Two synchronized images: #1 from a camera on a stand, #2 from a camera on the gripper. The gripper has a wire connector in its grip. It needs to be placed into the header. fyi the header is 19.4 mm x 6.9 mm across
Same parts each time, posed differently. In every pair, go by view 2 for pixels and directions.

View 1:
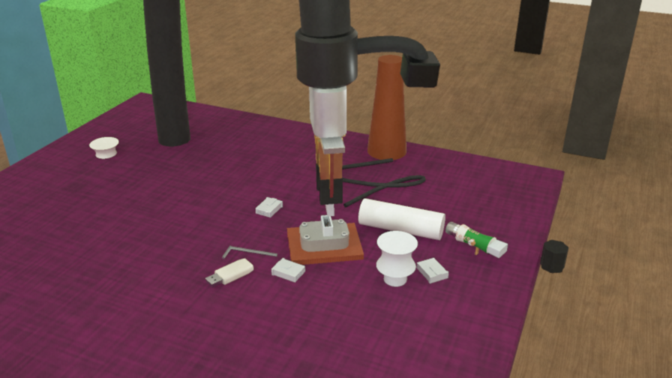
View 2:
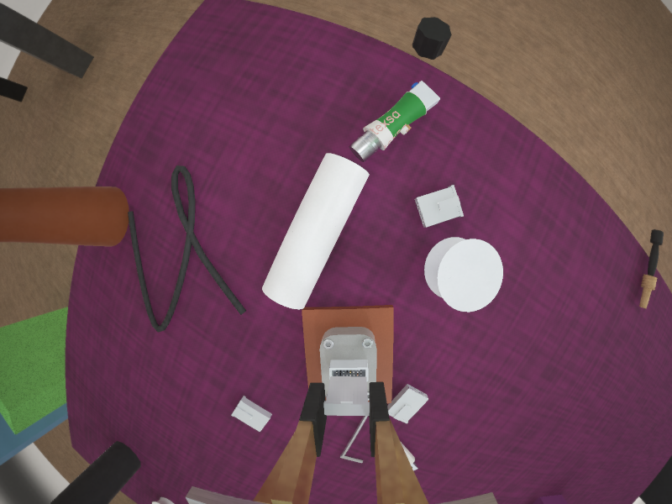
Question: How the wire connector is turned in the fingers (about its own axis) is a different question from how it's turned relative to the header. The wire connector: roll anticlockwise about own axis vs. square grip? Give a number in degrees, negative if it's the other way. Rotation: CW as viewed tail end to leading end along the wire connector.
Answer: -2

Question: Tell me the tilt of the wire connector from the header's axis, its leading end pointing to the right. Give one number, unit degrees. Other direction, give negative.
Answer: 0

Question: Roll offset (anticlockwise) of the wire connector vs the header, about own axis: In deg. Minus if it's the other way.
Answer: -2

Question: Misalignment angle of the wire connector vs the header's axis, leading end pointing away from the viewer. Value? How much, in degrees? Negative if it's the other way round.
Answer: -1
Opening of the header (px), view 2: (348, 375)

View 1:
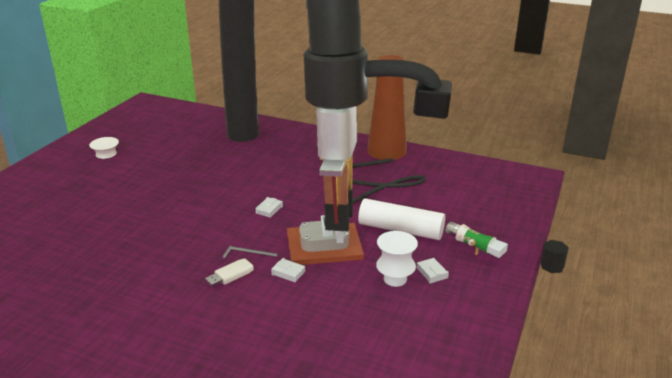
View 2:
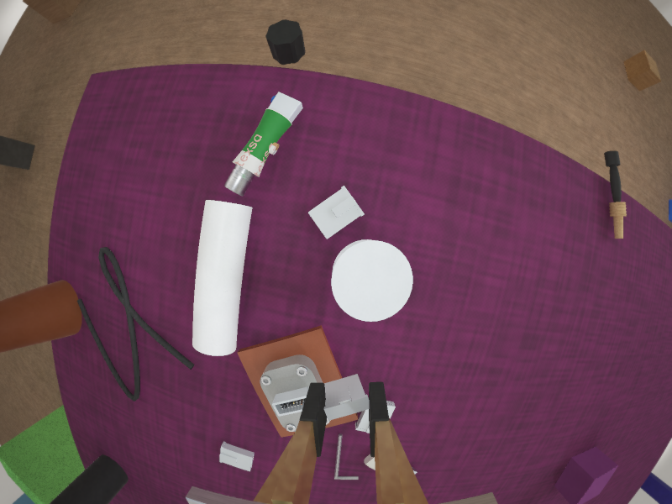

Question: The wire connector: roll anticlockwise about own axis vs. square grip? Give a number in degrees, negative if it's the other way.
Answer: 14

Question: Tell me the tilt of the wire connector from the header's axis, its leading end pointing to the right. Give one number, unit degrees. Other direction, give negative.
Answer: -4

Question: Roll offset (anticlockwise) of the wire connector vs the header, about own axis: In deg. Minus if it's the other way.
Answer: -3

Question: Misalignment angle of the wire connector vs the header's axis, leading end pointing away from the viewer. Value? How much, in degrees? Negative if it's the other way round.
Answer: 3
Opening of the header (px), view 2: (292, 406)

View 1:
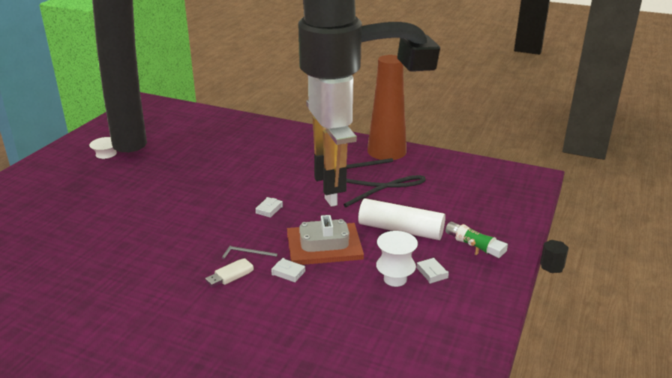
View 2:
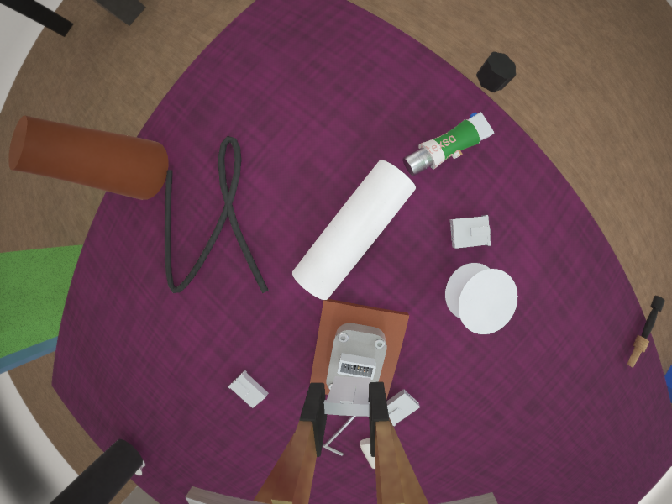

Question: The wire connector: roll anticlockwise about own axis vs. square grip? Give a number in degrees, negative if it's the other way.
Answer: 0

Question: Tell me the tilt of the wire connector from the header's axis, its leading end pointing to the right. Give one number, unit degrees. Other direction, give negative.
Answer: 4

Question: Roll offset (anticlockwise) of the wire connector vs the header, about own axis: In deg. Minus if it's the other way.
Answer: 12

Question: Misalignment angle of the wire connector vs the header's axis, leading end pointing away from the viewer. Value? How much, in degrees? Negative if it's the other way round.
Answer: 1
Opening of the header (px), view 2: (356, 370)

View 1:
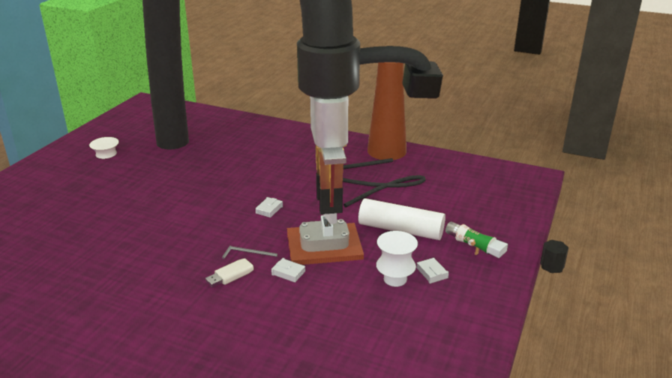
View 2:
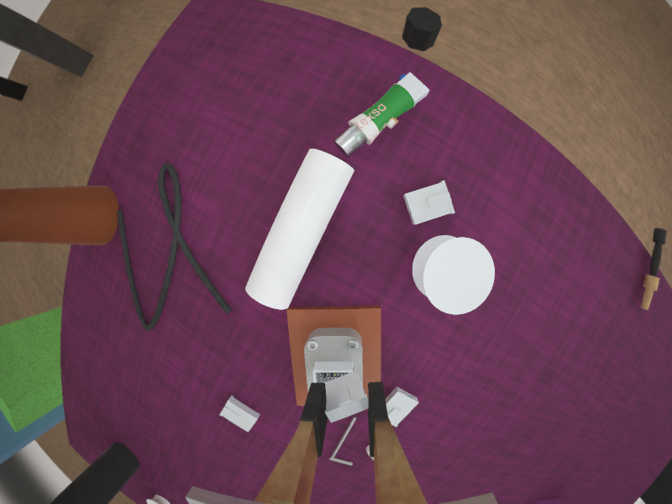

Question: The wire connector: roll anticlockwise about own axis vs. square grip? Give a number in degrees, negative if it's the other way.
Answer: 20

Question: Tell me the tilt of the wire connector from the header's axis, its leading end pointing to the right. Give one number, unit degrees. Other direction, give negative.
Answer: -10

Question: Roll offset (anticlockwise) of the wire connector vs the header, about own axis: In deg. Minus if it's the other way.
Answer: 20
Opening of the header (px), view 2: (333, 377)
